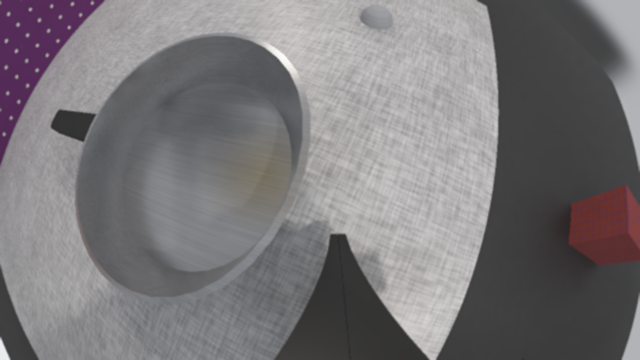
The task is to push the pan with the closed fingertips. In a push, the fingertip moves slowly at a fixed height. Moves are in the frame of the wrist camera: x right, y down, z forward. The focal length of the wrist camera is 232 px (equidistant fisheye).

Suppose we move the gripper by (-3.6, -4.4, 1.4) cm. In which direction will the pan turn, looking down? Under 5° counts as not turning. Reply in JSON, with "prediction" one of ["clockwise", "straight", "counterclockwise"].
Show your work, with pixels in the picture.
The push goes from (337, 236) to (271, 152).
In the picture, it goes mostly up.
The center of mass is at (174, 157).
The push's line passes right of the center of mass.
Pushing up, right of the center of mass, turns it counterclockwise.
Answer: {"prediction": "counterclockwise"}
